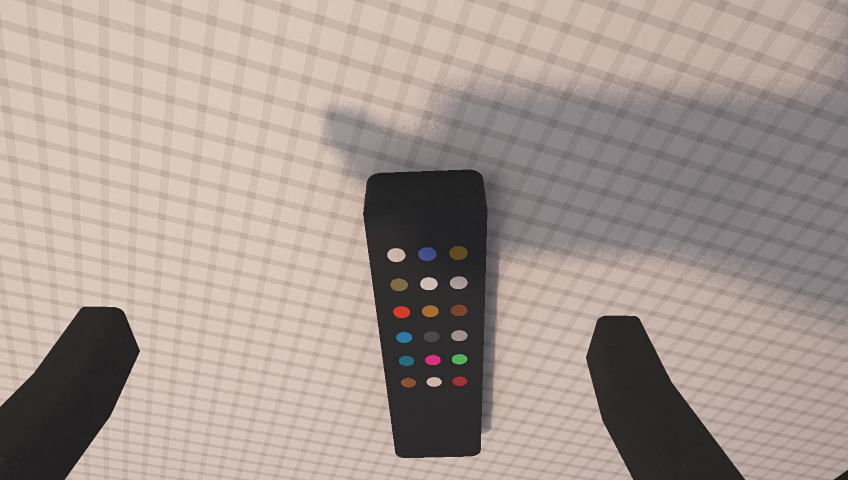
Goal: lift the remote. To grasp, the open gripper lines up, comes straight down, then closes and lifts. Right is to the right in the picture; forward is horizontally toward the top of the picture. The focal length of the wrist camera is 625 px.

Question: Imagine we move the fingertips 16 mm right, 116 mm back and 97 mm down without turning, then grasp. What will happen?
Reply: It's held firmly, and lifts cleanly.

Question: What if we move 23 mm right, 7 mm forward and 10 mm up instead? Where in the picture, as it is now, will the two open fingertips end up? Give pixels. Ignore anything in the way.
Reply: (219, 347) and (723, 355)

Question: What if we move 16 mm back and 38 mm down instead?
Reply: (198, 267) and (553, 274)

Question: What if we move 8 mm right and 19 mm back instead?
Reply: (191, 386) and (611, 393)

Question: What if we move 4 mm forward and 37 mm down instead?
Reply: (179, 213) and (564, 221)

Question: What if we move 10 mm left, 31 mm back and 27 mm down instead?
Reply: (165, 333) and (518, 339)

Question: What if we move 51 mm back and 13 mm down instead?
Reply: (202, 419) and (551, 423)

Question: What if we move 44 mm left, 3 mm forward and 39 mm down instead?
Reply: (13, 211) and (396, 219)
